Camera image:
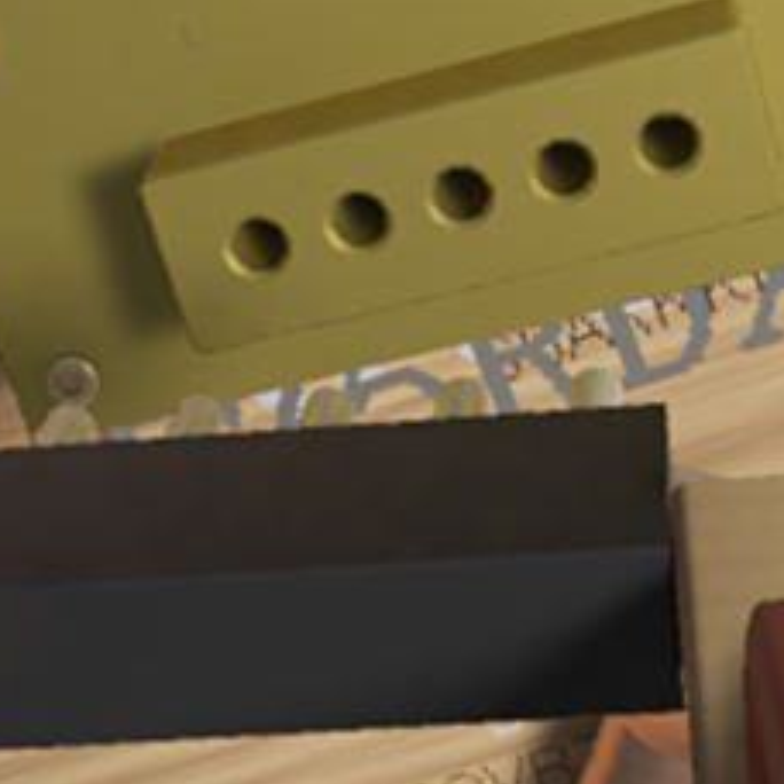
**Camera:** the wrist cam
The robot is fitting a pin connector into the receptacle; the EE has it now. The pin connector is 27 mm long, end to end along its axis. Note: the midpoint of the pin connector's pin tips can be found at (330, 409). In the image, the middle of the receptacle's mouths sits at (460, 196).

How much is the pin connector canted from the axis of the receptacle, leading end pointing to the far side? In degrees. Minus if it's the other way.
-1
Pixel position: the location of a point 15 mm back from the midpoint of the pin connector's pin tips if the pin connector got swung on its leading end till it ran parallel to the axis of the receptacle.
(295, 531)
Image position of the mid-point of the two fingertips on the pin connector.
(265, 568)
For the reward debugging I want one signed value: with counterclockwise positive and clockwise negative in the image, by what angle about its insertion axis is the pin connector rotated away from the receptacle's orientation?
-10°
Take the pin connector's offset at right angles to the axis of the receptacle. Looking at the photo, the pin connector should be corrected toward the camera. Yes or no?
Yes
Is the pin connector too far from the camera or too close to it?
Too far from the camera, by 2.5 mm.
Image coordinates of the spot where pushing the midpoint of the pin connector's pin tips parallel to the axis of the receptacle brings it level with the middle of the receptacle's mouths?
(388, 211)
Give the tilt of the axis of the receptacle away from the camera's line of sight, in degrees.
20
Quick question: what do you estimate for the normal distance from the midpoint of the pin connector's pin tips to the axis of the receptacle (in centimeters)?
0.56
